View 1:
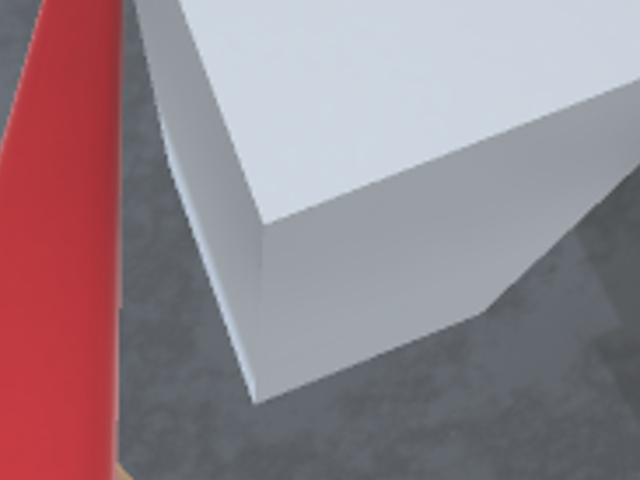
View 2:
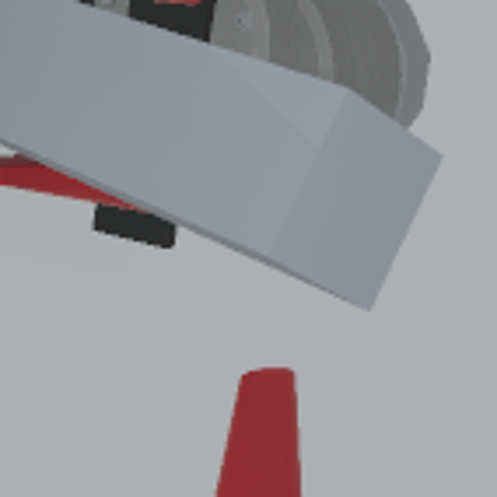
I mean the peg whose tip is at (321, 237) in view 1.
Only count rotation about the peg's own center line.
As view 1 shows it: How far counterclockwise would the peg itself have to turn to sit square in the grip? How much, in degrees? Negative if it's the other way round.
-20
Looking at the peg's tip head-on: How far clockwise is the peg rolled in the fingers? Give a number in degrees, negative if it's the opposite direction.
20
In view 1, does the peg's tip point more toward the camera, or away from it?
away
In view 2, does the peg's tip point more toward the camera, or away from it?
toward
